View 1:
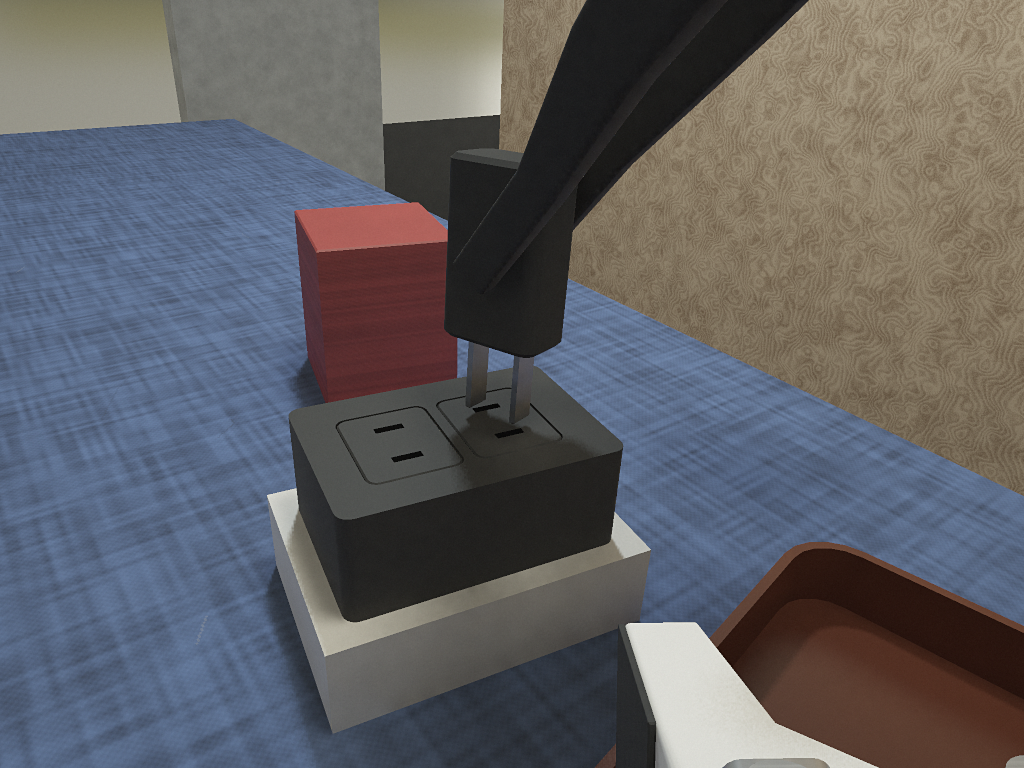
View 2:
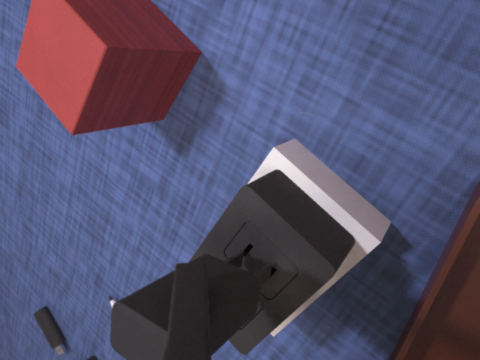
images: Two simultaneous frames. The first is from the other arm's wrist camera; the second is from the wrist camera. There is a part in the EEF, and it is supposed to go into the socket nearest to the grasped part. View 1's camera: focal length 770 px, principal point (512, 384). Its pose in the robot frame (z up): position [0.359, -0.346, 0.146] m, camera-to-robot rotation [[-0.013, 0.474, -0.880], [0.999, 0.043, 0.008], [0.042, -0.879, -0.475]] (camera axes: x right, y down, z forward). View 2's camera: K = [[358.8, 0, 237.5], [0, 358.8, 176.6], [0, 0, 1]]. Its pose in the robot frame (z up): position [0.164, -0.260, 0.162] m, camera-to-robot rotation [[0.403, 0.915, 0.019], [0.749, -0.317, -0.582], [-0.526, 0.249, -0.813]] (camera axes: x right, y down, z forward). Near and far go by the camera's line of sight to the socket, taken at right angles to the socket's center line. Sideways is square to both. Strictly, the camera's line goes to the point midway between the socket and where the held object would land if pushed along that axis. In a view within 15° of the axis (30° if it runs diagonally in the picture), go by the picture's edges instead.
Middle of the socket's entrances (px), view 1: (497, 420)
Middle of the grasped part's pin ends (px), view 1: (496, 411)
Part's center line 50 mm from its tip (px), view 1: (511, 199)
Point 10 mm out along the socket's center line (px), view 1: (499, 383)
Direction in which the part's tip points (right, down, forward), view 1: [-0.07, 0.92, 0.40]
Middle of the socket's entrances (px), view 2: (258, 261)
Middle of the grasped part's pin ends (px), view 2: (255, 263)
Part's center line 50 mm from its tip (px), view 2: (164, 329)
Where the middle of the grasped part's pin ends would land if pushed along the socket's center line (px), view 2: (258, 261)
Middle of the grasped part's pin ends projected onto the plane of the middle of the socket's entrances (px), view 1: (496, 419)
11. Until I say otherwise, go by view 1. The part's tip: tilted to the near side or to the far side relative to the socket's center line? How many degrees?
Near side, 5 degrees
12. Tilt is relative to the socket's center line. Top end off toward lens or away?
away
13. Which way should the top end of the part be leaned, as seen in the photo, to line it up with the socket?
Left
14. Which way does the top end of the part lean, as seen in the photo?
Right
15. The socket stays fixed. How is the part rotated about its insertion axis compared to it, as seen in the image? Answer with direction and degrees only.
counterclockwise 29 degrees
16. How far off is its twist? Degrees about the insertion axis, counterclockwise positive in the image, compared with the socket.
+29
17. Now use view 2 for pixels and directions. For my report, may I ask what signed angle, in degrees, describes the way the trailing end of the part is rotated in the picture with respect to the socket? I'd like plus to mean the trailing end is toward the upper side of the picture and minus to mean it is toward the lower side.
+4°
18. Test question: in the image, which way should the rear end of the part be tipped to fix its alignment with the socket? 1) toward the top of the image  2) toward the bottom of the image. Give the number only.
2
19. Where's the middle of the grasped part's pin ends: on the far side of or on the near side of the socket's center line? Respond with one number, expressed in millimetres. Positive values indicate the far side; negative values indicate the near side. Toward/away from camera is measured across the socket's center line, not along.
0
